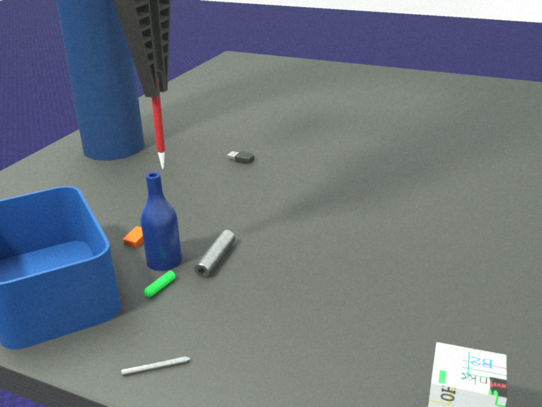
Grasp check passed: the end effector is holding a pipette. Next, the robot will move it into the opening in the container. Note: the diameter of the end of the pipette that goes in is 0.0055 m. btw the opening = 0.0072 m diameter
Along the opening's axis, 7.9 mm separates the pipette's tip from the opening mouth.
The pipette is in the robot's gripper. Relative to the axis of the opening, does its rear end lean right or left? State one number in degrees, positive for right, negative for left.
1
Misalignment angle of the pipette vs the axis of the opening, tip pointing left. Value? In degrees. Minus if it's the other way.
1
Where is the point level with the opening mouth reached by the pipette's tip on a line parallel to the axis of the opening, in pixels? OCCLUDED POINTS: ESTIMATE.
[163, 177]
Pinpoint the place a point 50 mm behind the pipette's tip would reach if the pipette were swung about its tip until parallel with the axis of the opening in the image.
[155, 111]
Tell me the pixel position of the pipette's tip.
[162, 168]
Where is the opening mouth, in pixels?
[153, 175]
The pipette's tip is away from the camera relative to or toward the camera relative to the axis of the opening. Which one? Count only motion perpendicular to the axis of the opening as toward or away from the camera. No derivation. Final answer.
toward
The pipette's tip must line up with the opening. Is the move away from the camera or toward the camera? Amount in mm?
away, 6.0 mm
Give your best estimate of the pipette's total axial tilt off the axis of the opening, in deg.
2°
